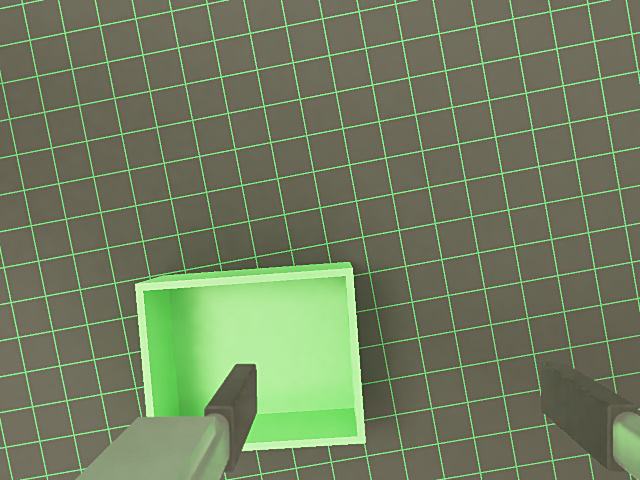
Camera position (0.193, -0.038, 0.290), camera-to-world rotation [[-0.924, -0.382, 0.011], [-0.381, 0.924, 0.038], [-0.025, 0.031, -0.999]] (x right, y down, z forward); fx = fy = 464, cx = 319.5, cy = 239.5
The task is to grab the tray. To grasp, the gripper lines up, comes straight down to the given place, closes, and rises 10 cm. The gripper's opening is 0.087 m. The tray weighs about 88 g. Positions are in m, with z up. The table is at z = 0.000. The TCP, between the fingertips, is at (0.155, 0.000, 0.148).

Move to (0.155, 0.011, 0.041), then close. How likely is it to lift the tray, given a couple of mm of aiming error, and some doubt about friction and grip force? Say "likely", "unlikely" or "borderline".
borderline

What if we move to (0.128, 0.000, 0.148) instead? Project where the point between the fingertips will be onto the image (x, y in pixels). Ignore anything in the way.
(478, 421)

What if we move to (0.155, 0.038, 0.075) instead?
(344, 407)

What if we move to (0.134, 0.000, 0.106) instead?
(432, 371)

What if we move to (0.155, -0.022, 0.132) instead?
(416, 312)
